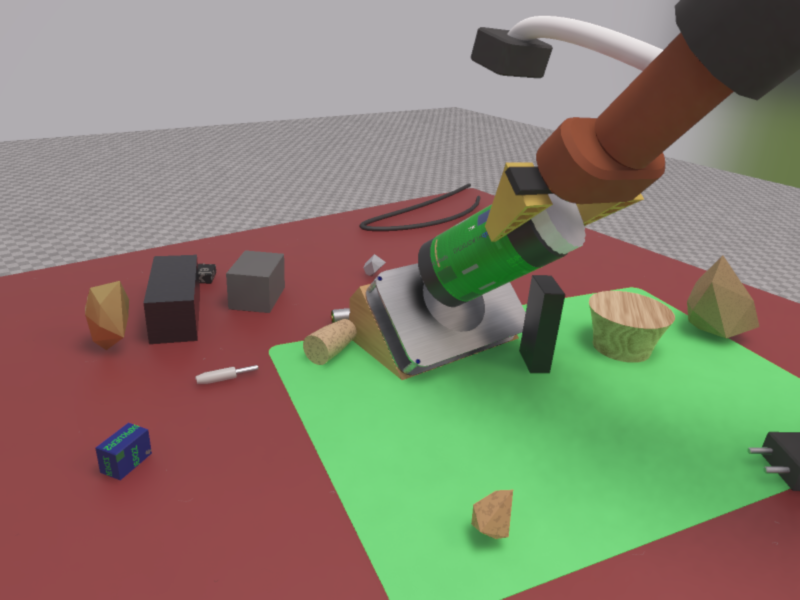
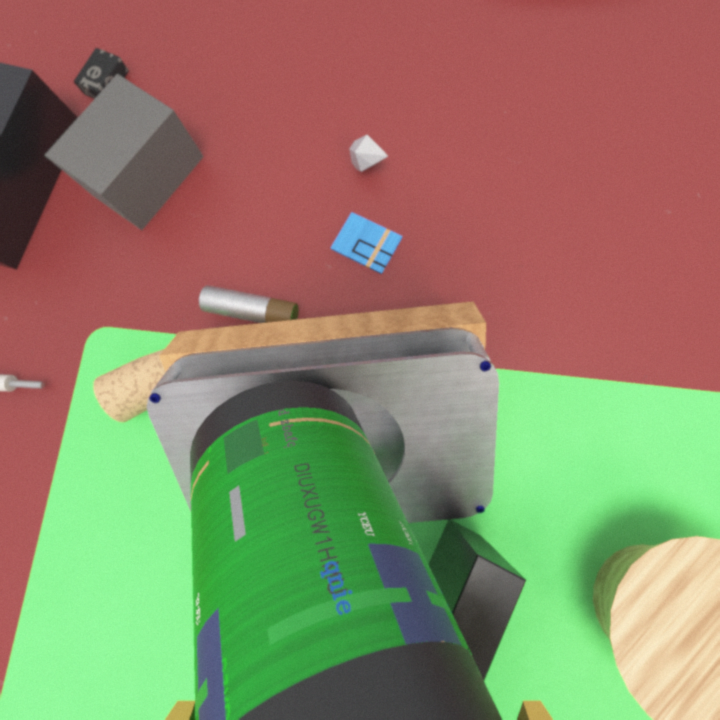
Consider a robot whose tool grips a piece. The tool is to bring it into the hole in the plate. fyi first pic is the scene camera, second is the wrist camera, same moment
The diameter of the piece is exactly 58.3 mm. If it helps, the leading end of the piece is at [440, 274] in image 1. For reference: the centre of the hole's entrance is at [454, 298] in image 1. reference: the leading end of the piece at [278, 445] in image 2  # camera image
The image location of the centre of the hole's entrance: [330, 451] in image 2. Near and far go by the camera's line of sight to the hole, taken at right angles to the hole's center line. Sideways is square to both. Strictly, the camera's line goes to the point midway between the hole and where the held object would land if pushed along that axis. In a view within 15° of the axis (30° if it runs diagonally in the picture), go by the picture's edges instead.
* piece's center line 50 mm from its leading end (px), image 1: [489, 249]
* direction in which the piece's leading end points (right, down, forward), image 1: [-0.70, 0.36, 0.62]
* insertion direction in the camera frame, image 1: [-0.43, 0.43, 0.79]
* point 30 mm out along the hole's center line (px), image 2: [325, 509]
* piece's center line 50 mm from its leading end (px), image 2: [310, 575]
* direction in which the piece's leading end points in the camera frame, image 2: [-0.32, -0.55, 0.77]
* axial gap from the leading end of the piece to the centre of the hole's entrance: 15.8 mm
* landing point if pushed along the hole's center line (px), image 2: [285, 418]
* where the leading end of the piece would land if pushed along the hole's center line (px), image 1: [431, 283]

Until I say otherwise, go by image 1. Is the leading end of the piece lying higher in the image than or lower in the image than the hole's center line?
higher

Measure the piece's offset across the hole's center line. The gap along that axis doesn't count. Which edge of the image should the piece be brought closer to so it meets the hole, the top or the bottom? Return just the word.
bottom

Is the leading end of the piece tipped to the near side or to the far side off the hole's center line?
near side

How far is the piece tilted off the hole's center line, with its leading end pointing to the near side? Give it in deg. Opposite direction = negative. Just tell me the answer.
14

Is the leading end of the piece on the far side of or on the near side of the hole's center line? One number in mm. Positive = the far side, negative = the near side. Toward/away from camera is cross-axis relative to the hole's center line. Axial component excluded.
-7.5

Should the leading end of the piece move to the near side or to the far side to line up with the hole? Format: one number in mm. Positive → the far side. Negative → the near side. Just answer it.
7.5

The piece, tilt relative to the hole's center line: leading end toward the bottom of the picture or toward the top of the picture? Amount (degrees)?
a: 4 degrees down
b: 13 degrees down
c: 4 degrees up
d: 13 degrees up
d

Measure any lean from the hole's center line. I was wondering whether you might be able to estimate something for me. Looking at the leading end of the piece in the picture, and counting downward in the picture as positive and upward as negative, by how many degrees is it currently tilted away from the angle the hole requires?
-13°

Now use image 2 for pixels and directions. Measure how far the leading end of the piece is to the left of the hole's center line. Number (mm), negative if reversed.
19.6

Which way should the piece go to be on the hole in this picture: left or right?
right
